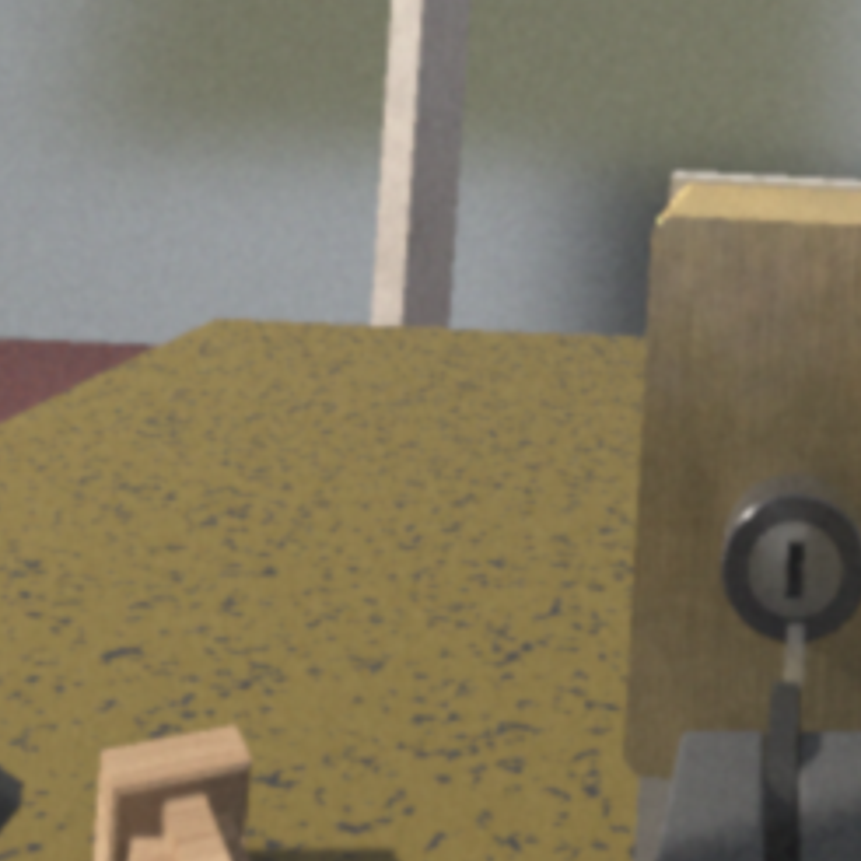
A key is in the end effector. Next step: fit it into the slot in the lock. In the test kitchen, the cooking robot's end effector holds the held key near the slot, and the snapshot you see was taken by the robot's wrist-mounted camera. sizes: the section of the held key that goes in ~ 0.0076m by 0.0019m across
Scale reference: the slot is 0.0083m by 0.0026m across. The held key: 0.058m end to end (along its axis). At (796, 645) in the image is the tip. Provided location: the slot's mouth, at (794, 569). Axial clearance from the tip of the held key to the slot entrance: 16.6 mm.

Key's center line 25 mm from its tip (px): (790, 732)

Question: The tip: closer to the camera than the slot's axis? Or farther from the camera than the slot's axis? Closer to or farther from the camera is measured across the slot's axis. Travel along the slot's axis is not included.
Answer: Farther

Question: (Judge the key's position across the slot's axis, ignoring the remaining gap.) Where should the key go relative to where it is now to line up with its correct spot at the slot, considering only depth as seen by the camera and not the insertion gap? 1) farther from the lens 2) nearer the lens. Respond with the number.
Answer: 2
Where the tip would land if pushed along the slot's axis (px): (794, 599)
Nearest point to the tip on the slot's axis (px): (796, 613)
